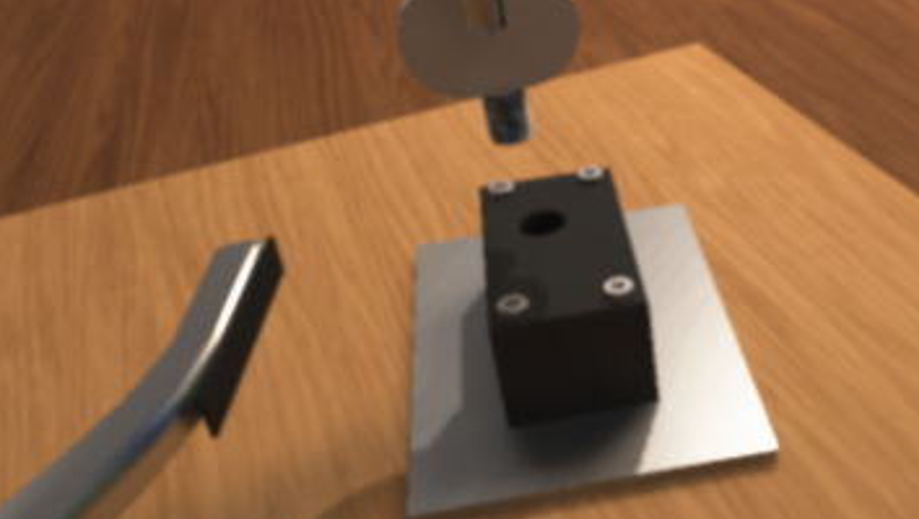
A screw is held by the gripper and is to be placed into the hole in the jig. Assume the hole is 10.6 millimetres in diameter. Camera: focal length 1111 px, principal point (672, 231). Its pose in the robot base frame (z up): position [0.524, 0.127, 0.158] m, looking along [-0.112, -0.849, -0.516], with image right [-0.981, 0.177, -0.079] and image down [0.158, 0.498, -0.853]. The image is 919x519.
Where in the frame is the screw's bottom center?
(512, 137)
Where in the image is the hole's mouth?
(541, 222)
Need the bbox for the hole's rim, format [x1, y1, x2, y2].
[518, 211, 564, 234]
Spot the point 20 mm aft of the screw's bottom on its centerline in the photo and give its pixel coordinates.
(494, 53)
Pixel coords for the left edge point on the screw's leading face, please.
(490, 141)
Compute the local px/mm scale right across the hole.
4.3
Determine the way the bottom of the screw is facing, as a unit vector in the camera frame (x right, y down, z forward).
[0.12, 0.85, 0.51]
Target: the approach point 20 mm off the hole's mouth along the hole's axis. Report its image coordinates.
(529, 145)
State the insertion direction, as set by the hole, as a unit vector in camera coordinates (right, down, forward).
[0.08, 0.85, 0.52]
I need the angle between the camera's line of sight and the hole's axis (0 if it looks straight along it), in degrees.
60 degrees
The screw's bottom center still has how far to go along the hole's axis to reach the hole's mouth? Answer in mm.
21 mm
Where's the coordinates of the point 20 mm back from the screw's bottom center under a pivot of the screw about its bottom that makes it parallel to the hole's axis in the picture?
(497, 53)
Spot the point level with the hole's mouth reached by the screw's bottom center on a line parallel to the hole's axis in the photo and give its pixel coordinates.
(526, 218)
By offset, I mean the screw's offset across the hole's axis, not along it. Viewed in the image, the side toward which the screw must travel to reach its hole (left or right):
Right
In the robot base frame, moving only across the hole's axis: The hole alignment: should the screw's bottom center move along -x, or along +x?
-x
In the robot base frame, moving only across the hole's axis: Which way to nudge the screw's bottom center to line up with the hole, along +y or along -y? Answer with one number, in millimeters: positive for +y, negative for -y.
+3
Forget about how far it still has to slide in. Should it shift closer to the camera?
Yes
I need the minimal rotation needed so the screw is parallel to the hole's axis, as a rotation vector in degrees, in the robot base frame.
[-1, -2, 0]
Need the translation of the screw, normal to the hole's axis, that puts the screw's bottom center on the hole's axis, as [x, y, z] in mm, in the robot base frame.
[-3.4, 2.8, 0.0]
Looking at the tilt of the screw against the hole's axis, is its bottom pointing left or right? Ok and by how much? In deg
right, 2 degrees
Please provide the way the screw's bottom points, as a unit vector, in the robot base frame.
[-0.04, 0.01, -1.00]
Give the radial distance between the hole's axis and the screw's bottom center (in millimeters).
4 mm
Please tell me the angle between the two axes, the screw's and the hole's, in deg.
2 degrees
